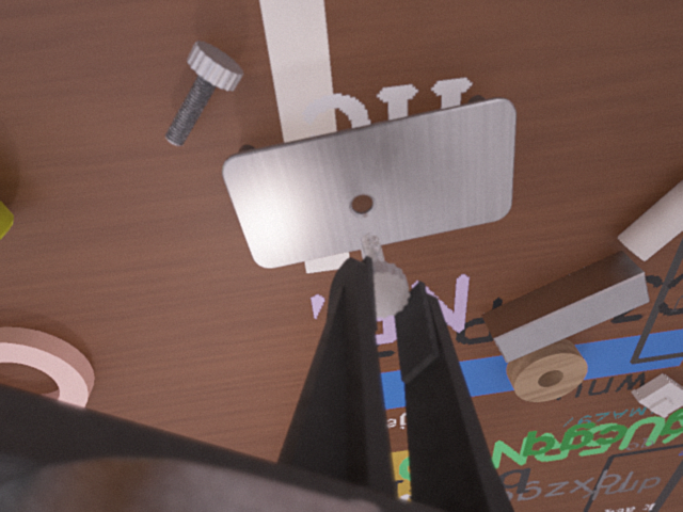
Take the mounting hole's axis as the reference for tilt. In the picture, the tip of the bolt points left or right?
right

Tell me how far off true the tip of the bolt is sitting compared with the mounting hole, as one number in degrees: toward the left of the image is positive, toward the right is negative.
-2°

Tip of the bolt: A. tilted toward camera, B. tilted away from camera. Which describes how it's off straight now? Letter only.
B

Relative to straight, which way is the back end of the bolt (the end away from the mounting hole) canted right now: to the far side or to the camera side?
Camera side

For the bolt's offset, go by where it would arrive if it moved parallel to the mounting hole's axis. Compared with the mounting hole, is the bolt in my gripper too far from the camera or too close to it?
It's too far from the camera.
